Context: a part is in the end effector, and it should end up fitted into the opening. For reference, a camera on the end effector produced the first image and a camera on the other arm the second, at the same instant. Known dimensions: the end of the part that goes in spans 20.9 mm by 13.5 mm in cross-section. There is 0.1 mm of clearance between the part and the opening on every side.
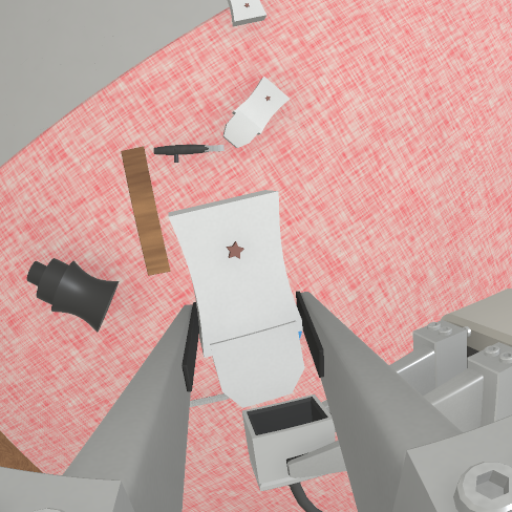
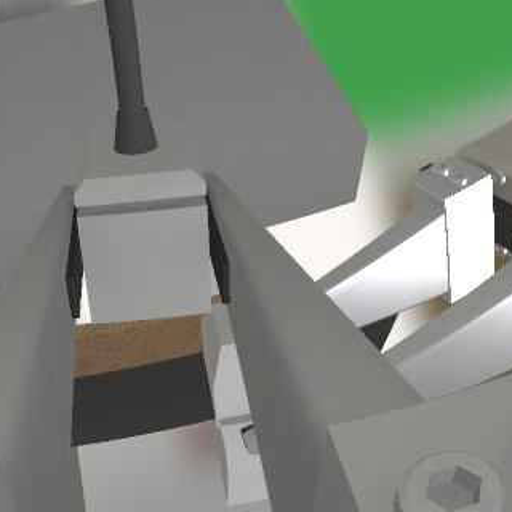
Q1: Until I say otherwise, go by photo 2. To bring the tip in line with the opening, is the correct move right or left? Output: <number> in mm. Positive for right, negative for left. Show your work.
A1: Tip at (236, 320), opening at (147, 275)
Gap along the axis ≈ 19.1 mm
Pushed straight in, it lands at (235, 239)
Its miss has a component of 89.6 px right
Scale that way ≈ 5.63 px/mm
Offset = 89.6 / 5.63 = 15.9 mm
Answer: -15.9
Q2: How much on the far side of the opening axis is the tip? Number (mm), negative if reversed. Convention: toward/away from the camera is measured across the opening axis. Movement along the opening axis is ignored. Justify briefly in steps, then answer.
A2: Photo 2: tip at (236, 320), opening at (147, 275)
Photo 1: tip at (263, 393), opening at (286, 415)
Let g be the gap along the axis, d the offset away from photo 2's camera, and s the offset to the right in photo 2
s ≈ 15.9 mm
In photo 2 it looks 11.3 mm out along the axis: 0.84 g - 0.54 d + 0.05 s = 11.3
In photo 1 it looks -5.2 mm across the axis (right is positive): -0.95 d + 0.3 s = -5.2
Solving: g = 19.3 mm, d = 10.5 mm
Answer: 10.5
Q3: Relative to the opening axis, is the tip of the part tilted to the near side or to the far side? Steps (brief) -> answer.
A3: Tip at (236, 320)
50 mm back along its center line: (245, 458)
If it were straight, that would be at (235, 473)
The difference has a component of 13.2 px to the far side
At about 2.93 px/mm, that's 13.2 / 2.93 = 4.5 mm
Its rear end leans asin(4.5 / 50) = 5° that way, so its tip points to the near side
Answer: Near side
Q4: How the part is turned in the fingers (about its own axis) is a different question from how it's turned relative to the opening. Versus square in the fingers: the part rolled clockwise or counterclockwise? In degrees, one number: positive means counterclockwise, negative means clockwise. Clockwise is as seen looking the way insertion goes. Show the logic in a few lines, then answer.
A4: Across its tip, its midline runs from (216, 324) to (257, 316)
Square in the fingers, that would run from (216, 326) to (256, 314)
So it's rolled about 10° counterclockwise
Answer: 10
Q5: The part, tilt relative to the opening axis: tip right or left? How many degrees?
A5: Left, 3°
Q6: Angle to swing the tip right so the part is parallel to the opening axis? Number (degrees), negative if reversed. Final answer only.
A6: 3
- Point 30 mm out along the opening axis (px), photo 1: (276, 331)
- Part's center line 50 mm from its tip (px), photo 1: (222, 209)
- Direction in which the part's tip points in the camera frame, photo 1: [0.22, 0.97, 0.07]
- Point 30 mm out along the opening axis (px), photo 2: (158, 398)
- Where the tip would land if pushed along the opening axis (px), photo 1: (271, 449)
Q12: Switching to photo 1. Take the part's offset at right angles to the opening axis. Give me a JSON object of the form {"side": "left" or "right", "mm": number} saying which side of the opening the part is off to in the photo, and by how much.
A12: {"side": "left", "mm": 5.6}
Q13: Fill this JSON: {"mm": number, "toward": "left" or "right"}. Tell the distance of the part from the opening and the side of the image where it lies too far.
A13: {"mm": 5.6, "toward": "left"}
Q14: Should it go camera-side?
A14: No.
